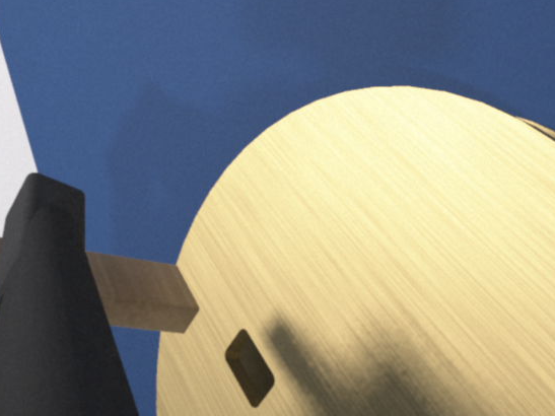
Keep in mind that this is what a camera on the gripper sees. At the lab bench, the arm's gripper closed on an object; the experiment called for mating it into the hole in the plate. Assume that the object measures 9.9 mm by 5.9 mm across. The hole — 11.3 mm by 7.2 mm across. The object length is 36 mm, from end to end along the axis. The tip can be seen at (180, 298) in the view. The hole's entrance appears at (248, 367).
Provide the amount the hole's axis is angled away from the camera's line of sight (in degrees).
46°
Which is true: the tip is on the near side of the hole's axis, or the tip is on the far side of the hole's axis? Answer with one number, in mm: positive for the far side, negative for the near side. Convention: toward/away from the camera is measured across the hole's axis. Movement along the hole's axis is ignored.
0.5
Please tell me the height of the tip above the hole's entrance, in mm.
14.9 mm
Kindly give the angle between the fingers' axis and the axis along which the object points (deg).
72°
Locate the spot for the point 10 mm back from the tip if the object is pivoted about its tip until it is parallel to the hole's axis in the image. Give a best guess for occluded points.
(130, 292)
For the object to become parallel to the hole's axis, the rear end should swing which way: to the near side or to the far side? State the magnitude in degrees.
near side, 2°
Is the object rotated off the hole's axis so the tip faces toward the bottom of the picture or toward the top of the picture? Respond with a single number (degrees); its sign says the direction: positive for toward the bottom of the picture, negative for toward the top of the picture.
0
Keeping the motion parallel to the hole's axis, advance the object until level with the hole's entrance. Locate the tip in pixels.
(247, 307)
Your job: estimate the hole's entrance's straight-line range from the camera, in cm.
14.3 cm
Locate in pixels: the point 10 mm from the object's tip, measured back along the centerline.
(129, 291)
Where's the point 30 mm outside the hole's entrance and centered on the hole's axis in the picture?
(100, 355)
